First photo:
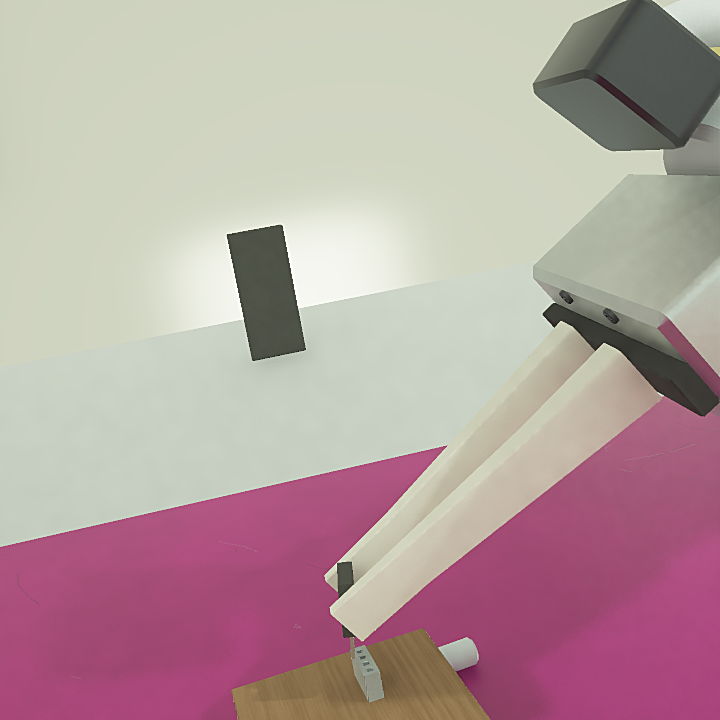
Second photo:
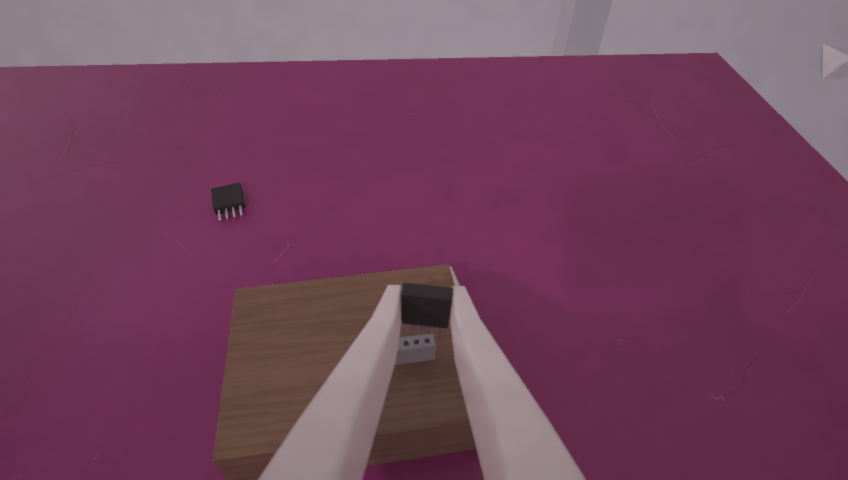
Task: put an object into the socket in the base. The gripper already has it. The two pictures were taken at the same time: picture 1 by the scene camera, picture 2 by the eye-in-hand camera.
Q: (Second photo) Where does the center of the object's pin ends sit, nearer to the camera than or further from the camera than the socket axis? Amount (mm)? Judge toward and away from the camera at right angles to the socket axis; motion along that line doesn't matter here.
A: Further, 2 mm

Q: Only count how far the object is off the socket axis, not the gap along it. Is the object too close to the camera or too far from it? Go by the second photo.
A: Too far

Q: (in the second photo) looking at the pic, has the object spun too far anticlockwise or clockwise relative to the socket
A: clockwise

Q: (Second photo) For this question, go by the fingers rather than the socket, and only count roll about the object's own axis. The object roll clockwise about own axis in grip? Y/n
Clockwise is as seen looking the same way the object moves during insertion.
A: Yes

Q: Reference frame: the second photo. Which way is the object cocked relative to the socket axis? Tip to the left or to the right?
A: Left

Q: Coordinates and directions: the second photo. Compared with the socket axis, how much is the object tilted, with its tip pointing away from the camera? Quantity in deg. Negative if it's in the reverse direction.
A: 4

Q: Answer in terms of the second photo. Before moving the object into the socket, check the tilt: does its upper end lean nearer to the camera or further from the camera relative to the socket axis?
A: Nearer

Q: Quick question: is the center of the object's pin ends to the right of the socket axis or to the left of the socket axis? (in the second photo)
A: Right

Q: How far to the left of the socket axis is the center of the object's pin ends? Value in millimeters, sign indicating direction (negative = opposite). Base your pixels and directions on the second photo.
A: -4
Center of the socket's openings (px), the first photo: (364, 660)
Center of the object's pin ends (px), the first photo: (353, 648)
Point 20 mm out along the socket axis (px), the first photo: (353, 600)
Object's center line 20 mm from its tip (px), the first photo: (346, 587)
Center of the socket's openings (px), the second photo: (411, 342)
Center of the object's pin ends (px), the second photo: (423, 332)
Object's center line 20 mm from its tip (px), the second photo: (426, 299)
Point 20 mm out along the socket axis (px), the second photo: (410, 306)
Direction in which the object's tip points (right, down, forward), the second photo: [-0.05, 0.64, 0.77]
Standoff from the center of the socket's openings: 2 mm
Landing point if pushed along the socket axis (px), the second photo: (423, 335)
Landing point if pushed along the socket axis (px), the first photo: (354, 654)

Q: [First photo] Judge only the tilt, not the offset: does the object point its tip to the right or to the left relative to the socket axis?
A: Left
